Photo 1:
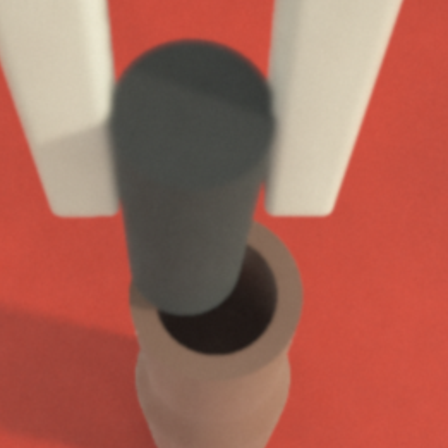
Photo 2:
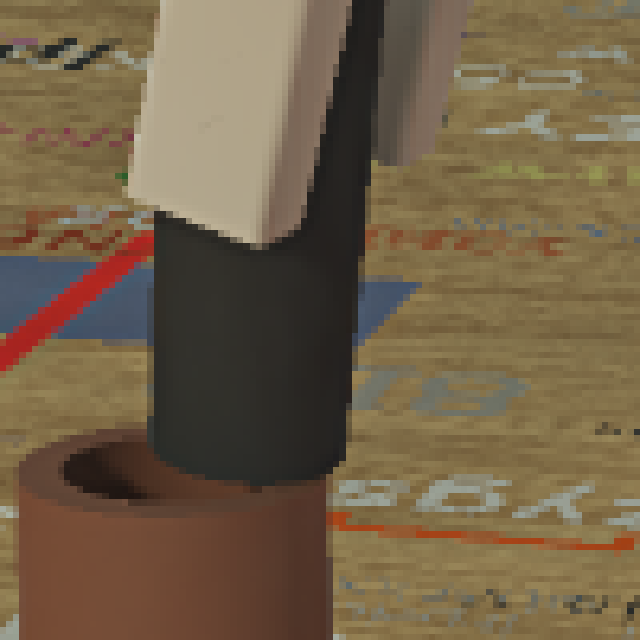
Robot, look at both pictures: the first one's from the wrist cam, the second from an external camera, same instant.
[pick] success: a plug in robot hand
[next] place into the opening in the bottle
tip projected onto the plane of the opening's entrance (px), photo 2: [247, 459]
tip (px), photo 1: [184, 262]
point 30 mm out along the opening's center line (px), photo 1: [219, 199]
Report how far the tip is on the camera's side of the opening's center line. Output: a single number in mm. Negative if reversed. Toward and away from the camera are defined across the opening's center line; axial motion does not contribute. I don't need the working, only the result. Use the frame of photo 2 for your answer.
-1.5
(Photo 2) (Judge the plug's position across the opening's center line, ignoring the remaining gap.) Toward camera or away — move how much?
1.5 mm toward the camera.
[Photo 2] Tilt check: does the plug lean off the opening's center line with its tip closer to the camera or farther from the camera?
farther
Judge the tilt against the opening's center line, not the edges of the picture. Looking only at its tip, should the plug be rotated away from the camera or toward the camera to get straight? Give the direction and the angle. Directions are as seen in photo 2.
Toward the camera, 5°
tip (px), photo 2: [247, 447]
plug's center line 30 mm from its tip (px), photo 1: [193, 120]
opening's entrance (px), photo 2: [171, 468]
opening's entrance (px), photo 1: [215, 295]
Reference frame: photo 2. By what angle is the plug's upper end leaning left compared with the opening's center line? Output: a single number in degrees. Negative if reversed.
-4
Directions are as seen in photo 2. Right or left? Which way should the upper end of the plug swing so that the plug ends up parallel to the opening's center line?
left
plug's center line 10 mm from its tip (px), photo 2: [256, 288]
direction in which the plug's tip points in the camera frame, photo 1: [-0.05, 0.26, 0.96]
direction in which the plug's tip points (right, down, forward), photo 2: [-0.04, 0.97, 0.23]
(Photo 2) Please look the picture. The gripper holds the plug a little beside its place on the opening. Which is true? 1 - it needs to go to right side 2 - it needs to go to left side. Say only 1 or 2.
2
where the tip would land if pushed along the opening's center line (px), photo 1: [184, 264]
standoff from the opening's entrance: 0.8 mm
